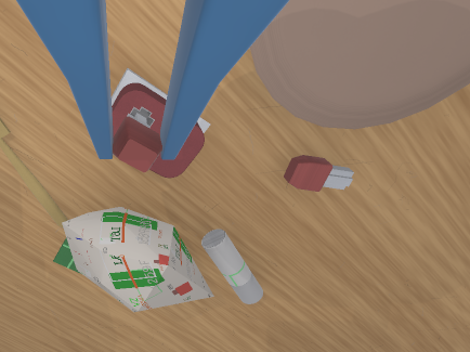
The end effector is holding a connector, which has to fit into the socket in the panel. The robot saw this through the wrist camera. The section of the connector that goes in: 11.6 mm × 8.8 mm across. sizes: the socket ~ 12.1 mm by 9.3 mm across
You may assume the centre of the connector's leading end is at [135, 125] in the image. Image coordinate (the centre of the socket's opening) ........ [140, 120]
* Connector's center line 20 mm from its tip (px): [136, 142]
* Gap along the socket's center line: 16.5 mm
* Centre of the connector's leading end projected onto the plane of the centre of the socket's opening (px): [134, 114]

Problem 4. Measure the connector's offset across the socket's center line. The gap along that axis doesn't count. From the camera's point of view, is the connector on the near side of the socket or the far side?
The near side.
